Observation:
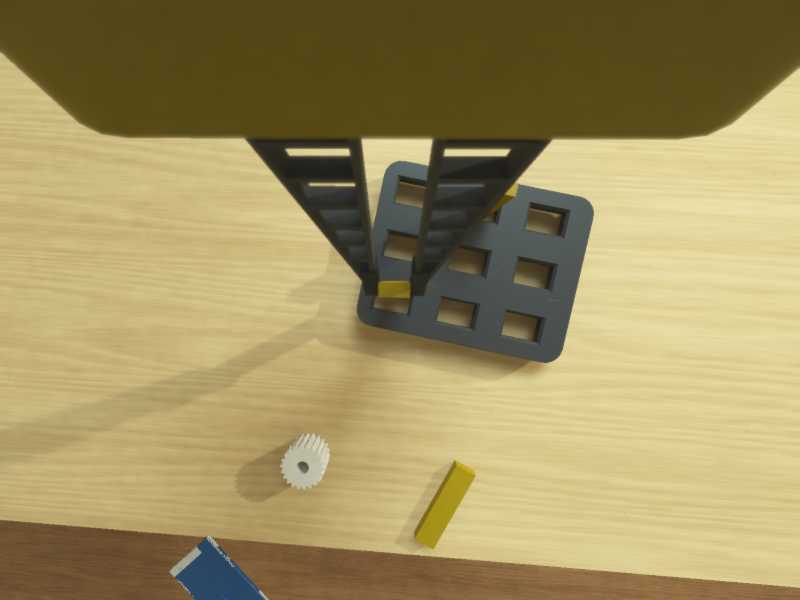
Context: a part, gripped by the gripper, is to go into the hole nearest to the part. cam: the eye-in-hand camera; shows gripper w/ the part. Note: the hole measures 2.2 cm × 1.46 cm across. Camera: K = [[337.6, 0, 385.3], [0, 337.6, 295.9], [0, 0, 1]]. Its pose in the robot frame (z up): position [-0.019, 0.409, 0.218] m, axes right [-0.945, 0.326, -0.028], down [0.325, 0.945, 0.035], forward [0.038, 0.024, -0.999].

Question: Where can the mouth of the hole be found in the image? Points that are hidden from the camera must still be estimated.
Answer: (392, 300)

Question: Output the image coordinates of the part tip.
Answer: (395, 286)

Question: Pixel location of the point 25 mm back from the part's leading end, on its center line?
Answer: (395, 287)

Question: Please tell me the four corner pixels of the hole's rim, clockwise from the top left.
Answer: (377, 284), (412, 292), (407, 315), (372, 308)

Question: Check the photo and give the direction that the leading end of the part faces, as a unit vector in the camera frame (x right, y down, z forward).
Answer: [0.04, -0.06, 1.00]

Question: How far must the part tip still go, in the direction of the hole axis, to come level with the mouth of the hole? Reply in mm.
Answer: Hard to tell from nearly end-on: probably 0 to 8 mm. A look from the side would settle it.

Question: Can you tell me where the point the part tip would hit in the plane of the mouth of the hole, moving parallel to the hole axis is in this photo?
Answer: (395, 286)

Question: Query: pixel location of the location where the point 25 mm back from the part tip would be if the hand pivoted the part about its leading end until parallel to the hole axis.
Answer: (395, 286)

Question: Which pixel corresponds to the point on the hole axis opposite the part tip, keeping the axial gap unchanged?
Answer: (392, 300)

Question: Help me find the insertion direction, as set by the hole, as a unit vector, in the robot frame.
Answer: [0.00, 0.00, -1.00]

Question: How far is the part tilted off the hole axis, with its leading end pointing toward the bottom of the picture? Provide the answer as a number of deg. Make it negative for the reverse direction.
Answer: -1

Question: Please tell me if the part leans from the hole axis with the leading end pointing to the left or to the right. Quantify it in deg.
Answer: right, 1°

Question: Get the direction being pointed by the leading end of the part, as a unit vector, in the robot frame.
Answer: [-0.02, -0.02, -1.00]

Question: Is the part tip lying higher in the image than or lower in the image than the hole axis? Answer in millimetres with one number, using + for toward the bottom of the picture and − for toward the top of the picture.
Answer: -8

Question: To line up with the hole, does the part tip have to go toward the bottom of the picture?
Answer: yes

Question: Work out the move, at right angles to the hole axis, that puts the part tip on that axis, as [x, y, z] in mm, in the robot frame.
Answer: [4.6, 7.3, 0.0]

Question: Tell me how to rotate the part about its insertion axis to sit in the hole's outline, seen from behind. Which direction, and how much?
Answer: Clockwise, 11 degrees

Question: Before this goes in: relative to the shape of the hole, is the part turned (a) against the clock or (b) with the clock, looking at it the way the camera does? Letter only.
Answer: a

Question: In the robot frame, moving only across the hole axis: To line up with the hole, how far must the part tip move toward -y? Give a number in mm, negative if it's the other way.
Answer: -7
